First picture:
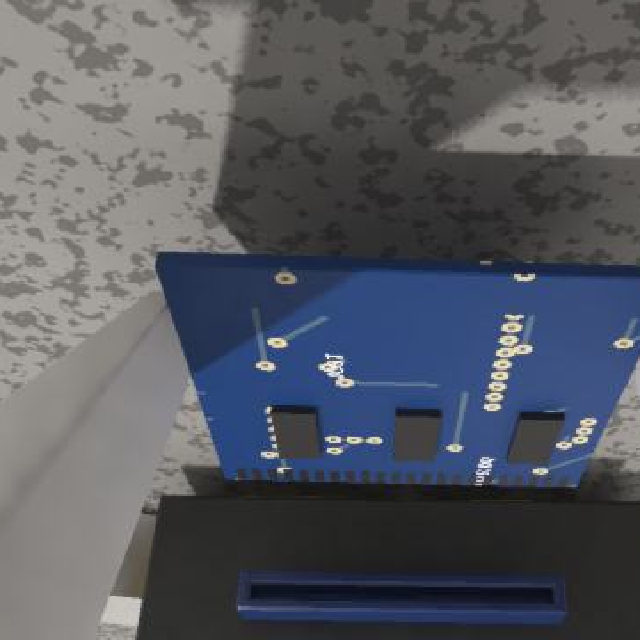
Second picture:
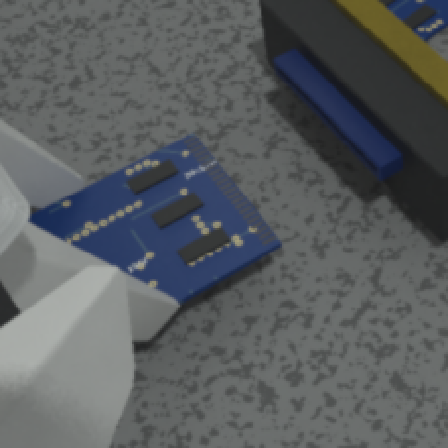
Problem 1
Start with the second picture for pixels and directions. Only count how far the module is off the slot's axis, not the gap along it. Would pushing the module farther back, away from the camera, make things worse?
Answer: Yes
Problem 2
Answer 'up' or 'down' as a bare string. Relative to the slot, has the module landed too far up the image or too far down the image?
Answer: down
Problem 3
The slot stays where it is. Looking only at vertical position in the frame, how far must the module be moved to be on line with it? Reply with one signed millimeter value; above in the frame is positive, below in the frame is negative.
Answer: +5.1 mm
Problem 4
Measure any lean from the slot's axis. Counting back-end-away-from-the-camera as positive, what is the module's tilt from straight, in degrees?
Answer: 2.3 degrees
